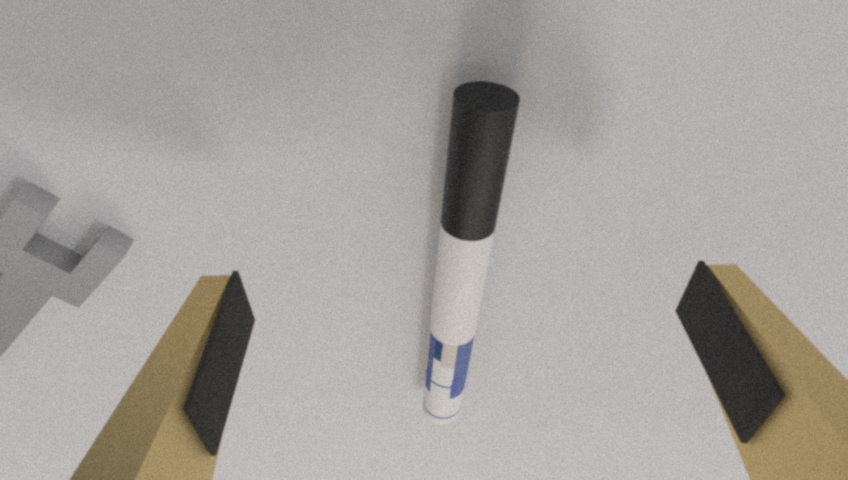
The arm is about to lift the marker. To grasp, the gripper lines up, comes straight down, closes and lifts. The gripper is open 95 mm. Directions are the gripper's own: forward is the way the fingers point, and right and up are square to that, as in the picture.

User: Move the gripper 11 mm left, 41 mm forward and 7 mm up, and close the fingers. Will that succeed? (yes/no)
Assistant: yes
